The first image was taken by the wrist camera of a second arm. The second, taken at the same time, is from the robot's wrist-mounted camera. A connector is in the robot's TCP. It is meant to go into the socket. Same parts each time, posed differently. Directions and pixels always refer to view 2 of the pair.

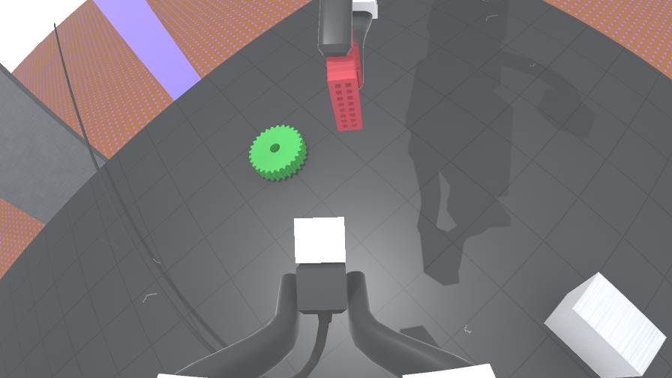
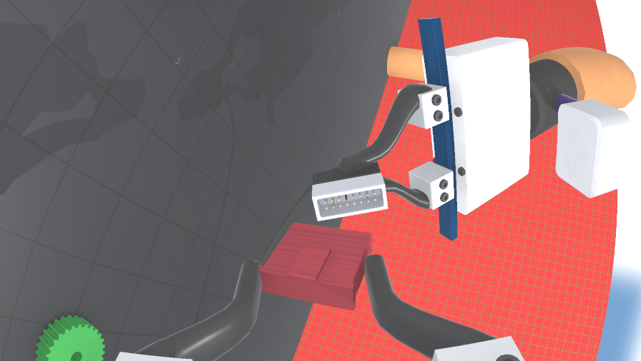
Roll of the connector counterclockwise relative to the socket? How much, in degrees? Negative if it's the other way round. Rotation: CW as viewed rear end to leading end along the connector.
-6

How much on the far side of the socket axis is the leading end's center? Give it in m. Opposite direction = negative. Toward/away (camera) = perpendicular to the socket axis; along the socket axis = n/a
-0.0078

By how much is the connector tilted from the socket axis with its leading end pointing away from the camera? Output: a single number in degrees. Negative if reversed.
-3

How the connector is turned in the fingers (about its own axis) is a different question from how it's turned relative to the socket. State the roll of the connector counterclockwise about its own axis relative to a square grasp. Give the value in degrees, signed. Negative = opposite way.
4
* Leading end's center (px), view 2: (332, 237)
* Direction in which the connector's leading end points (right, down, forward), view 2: [0.34, -0.49, 0.80]

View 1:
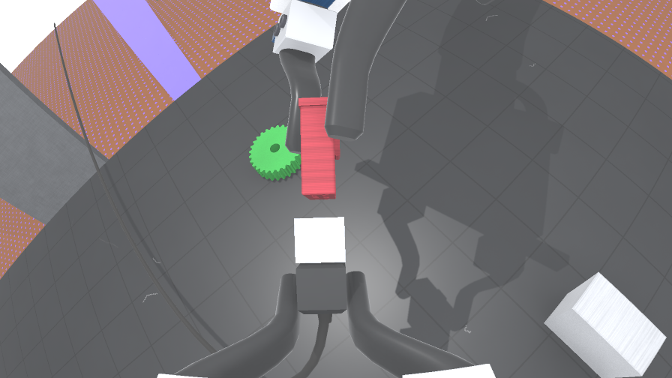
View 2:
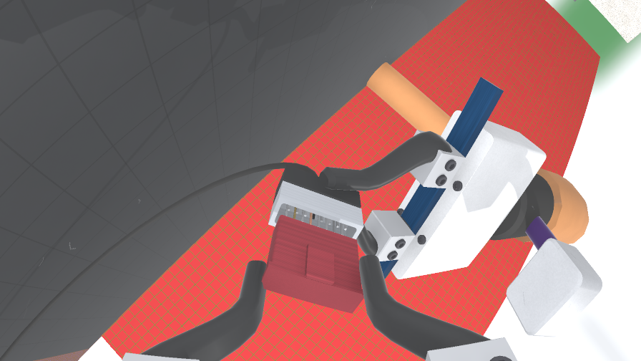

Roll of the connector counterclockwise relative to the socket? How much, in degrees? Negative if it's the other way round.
0

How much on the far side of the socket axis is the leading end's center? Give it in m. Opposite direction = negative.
0.0000

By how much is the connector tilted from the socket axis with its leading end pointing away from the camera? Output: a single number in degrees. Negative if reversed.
0

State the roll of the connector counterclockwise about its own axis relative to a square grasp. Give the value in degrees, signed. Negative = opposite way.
-25
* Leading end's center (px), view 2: (315, 236)
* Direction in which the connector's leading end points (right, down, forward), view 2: [0.02, -0.50, 0.86]

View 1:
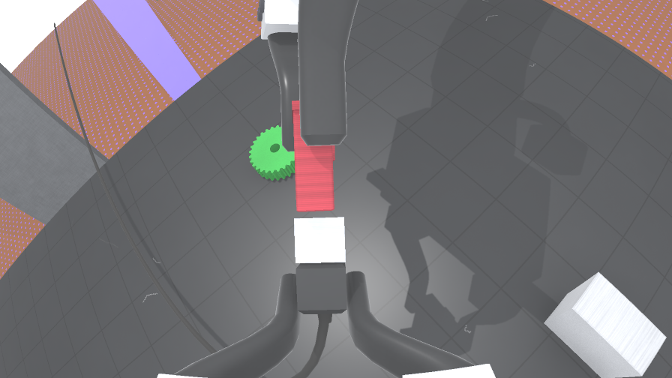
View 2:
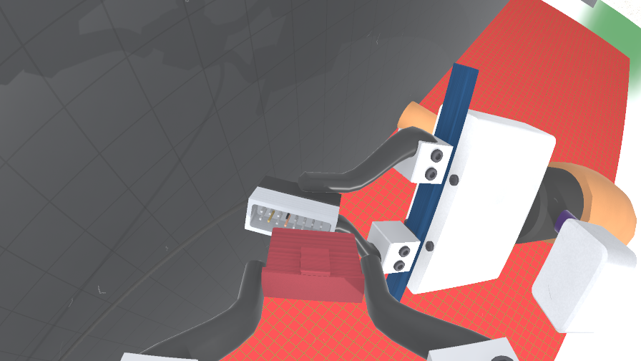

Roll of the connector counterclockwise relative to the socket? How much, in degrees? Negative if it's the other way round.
6

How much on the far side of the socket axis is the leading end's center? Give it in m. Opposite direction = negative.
0.0010

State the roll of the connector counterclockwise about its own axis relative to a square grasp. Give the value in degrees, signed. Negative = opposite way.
-8
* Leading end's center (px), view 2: (312, 241)
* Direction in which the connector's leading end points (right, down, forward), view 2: [-0.03, -0.39, 0.92]

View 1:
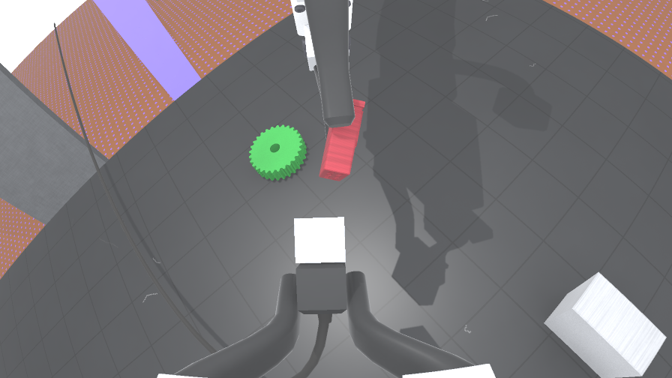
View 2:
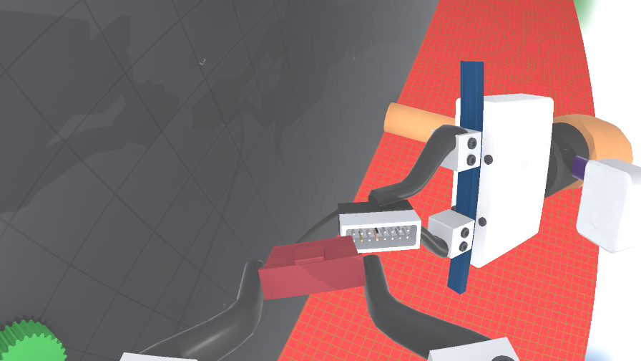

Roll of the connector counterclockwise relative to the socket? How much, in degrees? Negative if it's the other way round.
6

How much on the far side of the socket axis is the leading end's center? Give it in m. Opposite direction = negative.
-0.0074

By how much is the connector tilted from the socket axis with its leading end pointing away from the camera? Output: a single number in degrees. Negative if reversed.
13

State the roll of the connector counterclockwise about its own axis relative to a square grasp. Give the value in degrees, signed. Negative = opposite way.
6
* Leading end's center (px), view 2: (313, 252)
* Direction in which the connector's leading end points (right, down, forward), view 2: [0.00, -0.09, 1.00]
